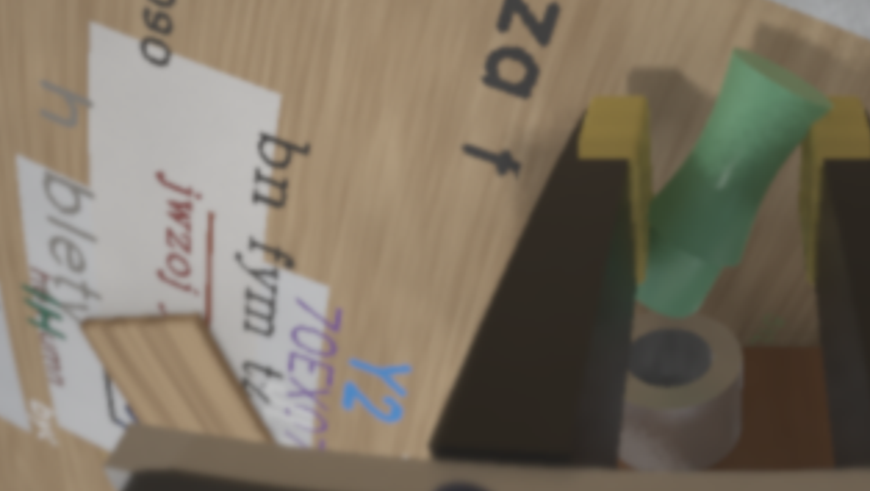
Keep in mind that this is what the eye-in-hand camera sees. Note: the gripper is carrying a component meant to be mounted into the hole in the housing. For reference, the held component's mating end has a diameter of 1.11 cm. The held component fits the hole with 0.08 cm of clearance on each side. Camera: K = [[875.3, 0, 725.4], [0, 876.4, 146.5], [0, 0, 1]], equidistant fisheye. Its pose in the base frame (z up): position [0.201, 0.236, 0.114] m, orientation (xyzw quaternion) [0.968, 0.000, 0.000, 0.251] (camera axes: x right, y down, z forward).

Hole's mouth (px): (668, 356)
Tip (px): (658, 294)
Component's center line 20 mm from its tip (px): (731, 167)
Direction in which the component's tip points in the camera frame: [-0.48, 0.84, 0.25]
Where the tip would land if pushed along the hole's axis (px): (662, 368)

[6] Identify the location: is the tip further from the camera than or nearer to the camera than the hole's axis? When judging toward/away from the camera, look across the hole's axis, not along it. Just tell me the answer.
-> Nearer

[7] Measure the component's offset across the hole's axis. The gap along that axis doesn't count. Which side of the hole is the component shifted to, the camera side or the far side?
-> The camera side, 2.4 mm.

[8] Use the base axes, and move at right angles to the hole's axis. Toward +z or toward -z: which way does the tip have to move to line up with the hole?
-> -z

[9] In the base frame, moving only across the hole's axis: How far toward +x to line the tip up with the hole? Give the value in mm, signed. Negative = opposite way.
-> 0.8

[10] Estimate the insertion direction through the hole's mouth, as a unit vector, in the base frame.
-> [0.00, -1.00, 0.00]

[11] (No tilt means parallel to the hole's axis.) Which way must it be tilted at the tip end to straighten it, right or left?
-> right

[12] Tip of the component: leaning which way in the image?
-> Left

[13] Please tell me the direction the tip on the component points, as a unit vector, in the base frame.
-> [-0.48, -0.86, 0.19]

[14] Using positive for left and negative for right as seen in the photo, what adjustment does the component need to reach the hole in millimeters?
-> -1.0 mm

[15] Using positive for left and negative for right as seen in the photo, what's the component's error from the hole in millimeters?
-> +1.0 mm

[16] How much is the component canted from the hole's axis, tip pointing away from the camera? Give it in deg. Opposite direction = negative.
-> -9.7

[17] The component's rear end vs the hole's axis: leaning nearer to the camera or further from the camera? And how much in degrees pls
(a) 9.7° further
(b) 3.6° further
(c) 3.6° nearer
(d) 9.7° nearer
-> a
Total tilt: 31.2°
